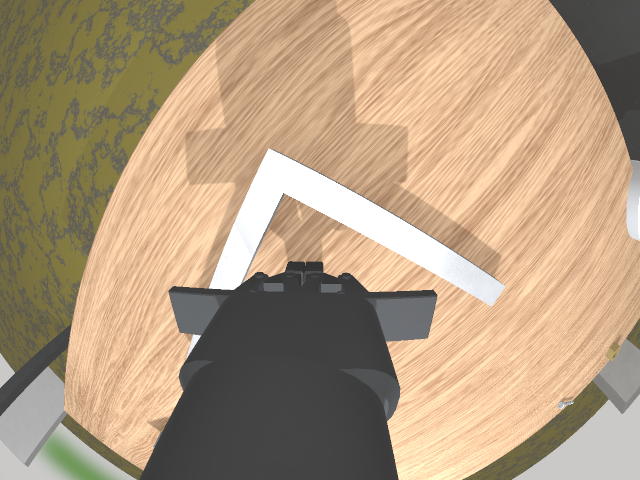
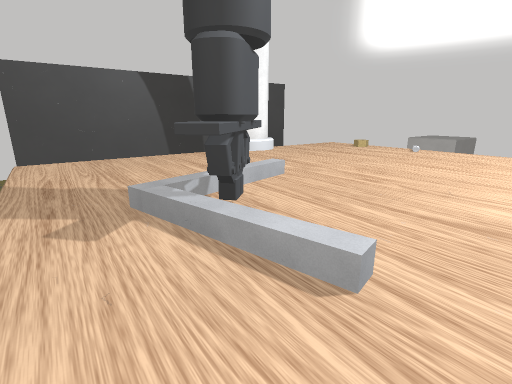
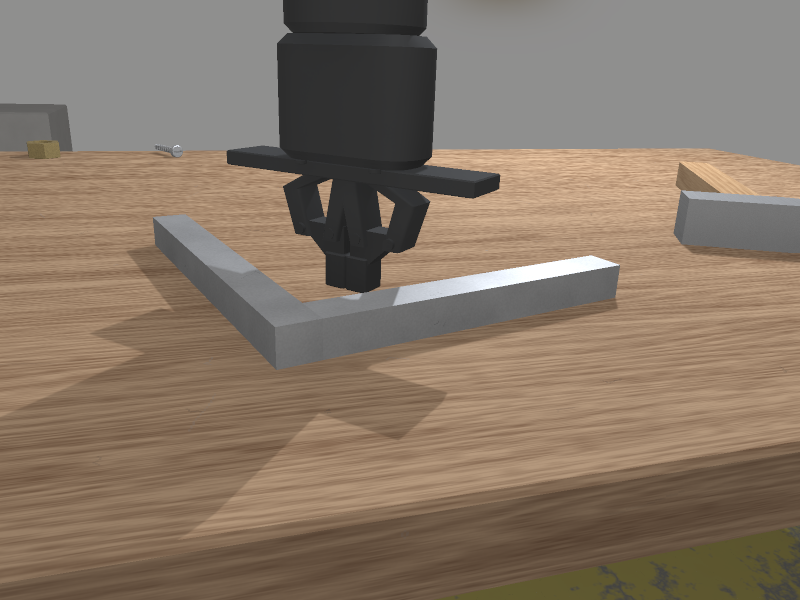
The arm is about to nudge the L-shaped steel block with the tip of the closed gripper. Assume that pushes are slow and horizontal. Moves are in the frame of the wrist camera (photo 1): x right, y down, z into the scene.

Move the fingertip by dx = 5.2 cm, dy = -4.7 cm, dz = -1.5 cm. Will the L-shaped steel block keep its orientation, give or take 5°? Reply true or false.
true
